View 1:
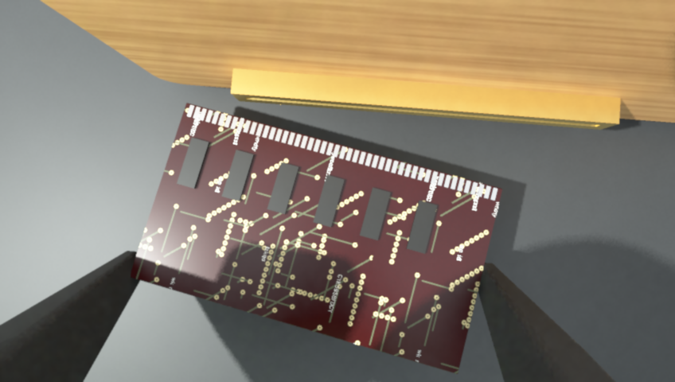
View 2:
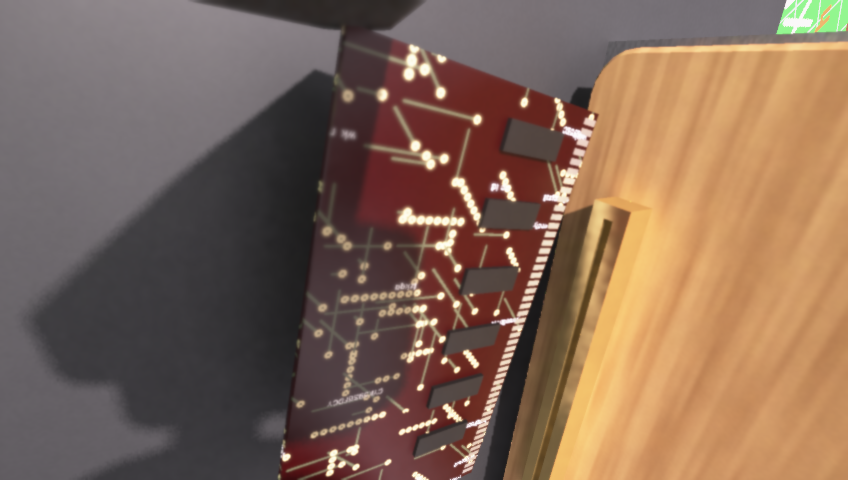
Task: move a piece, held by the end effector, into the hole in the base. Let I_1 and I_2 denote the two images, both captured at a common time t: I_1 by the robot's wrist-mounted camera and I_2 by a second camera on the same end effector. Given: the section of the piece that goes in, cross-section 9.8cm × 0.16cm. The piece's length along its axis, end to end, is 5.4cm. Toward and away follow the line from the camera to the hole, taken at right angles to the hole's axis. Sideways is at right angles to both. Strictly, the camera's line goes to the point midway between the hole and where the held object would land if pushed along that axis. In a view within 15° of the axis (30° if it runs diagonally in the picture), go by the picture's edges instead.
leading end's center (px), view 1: [341, 145]
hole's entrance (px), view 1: [419, 111]
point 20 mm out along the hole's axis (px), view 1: [413, 182]
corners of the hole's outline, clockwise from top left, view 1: [252, 97], [592, 124], [588, 126], [253, 99]
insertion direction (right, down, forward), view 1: [0.09, -1.00, 0.04]
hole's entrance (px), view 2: [558, 396]
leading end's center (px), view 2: [522, 321]
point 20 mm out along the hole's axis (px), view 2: [498, 423]
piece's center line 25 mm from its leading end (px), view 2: [441, 335]
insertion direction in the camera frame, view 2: [0.88, -0.14, 0.46]
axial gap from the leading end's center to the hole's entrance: 10.1 mm
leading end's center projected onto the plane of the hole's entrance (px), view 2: [552, 311]
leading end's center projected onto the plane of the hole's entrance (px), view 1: [344, 112]
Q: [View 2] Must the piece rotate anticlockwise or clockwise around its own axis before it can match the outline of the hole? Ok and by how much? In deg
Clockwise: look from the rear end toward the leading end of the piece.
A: 0.0°
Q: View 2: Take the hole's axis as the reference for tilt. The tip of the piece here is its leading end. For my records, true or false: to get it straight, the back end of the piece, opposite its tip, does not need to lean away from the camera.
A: False
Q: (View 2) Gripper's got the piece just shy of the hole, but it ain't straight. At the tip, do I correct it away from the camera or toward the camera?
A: Toward
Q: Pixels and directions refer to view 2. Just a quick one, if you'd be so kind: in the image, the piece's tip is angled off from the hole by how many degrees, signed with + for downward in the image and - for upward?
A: +3.5°
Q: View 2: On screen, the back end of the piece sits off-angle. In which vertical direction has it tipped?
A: Up
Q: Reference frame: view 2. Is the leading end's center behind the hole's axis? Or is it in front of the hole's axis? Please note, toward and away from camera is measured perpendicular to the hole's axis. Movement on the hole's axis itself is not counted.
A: in front
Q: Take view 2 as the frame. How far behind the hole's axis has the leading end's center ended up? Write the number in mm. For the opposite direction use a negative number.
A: -12.0
